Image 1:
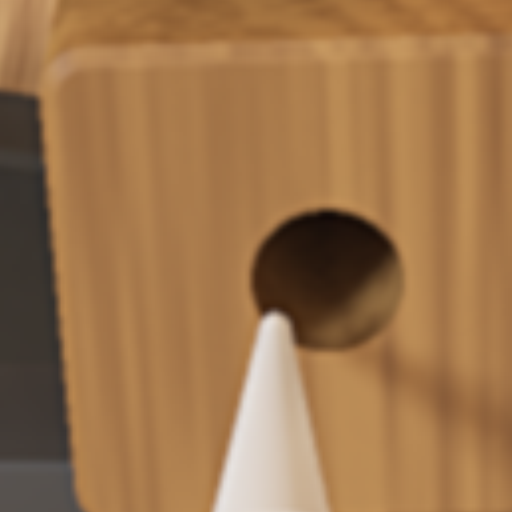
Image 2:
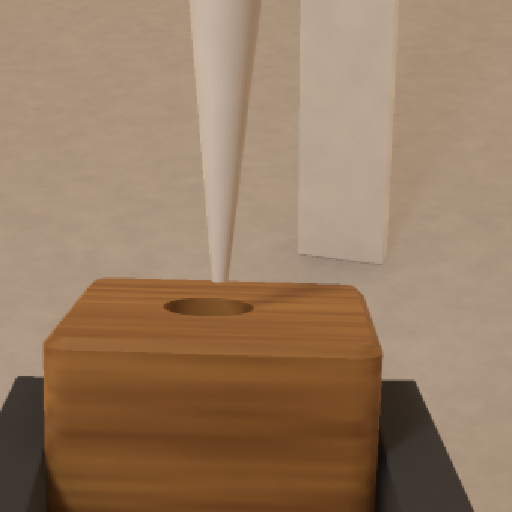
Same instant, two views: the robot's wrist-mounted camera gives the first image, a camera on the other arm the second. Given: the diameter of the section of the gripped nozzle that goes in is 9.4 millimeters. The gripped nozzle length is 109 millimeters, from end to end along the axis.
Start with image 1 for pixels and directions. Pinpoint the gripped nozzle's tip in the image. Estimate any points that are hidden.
[275, 327]

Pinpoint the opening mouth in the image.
[327, 281]

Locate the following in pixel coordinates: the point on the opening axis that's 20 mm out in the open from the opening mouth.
[329, 417]

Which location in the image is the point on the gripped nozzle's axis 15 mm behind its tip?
[273, 431]

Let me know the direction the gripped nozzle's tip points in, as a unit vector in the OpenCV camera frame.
[-0.02, -0.59, 0.81]

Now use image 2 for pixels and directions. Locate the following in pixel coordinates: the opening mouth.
[208, 306]

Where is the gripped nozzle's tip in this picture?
[220, 280]

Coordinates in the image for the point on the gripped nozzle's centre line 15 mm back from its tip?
[222, 148]

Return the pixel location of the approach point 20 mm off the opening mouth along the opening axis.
[211, 135]

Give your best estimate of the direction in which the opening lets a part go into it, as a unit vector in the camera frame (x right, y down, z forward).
[-0.02, 0.97, 0.25]

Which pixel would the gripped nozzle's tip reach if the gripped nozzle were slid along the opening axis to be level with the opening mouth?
[219, 313]

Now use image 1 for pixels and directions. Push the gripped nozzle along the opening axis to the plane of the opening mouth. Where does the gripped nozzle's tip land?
[275, 302]

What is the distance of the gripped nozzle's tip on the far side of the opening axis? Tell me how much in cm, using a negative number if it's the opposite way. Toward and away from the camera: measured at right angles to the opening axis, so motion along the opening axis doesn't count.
0.2

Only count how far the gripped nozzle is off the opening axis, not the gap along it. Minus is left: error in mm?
-4 mm

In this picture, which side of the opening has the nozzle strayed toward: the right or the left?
It has strayed toward the left.
